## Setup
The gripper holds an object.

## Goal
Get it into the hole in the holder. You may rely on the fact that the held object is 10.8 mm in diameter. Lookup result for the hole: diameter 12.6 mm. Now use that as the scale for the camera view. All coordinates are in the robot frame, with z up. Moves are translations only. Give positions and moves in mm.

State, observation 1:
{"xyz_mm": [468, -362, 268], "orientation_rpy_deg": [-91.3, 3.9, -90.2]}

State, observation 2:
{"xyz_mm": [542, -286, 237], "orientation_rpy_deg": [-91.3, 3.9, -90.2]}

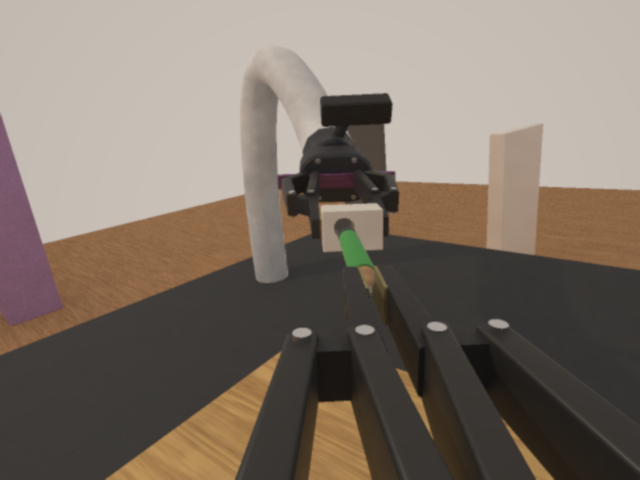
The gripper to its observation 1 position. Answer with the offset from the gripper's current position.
[-74, -76, 31]
